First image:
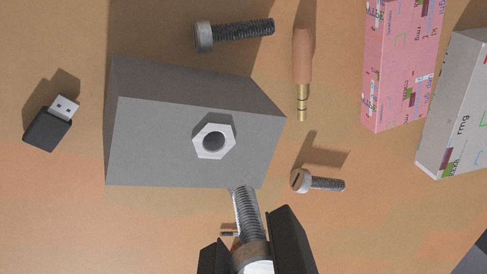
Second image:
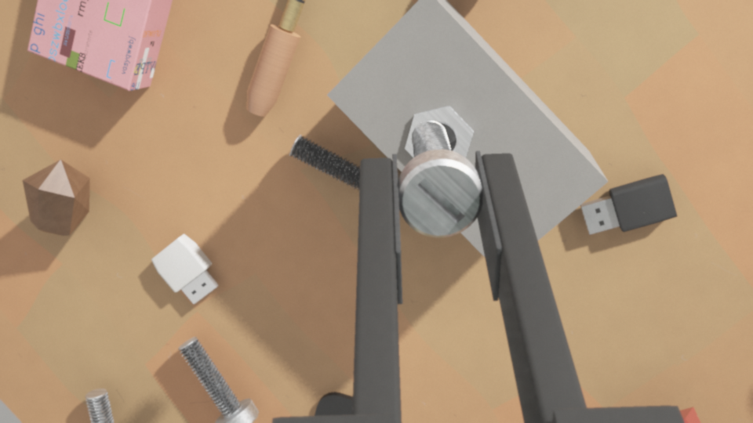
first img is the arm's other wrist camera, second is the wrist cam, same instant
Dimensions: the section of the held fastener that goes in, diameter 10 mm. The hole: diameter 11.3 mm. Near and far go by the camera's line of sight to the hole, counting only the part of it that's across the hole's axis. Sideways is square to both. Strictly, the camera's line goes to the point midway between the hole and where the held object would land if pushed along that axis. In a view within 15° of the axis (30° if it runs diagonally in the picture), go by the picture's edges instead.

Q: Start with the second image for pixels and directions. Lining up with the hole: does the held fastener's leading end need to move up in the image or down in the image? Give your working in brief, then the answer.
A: Tip at (429, 136), hole at (438, 140)
Gap along the axis ≈ 34.3 mm
Pushed straight in, it lands at (439, 119)
Its miss has a component of 21.1 px up in the image
Scale that way ≈ 3.08 px/mm
Offset = 21.1 / 3.08 = 6.9 mm
=> down

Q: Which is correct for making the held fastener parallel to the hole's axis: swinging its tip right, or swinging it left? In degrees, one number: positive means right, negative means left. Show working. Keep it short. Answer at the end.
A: Tip at (429, 136)
30 mm back along its center line: (436, 175)
If it were straight, that would be at (417, 156)
The difference has a component of 18.9 px right
At about 4.17 px/mm, that's 18.9 / 4.17 = 4.5 mm
Its tail end leans asin(4.5 / 30) = 9° that way, so its tip points left
=> 9

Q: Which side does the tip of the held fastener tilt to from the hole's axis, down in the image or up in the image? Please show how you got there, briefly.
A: Tip at (429, 136)
30 mm back along its center line: (436, 175)
If it were straight, that would be at (417, 156)
The difference has a component of 19.0 px down in the image
At about 4.09 px/mm, that's 19.0 / 4.09 = 4.6 mm
Its tail end leans asin(4.6 / 30) = 9° that way, so its tip points up in the image
=> up
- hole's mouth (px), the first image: (214, 141)
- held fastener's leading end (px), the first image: (243, 193)
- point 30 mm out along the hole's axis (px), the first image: (233, 178)
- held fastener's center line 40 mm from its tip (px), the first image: (258, 266)
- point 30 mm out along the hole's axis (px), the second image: (430, 158)
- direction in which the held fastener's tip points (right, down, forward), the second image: [0.01, -0.41, 0.91]
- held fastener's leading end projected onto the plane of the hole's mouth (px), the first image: (221, 150)
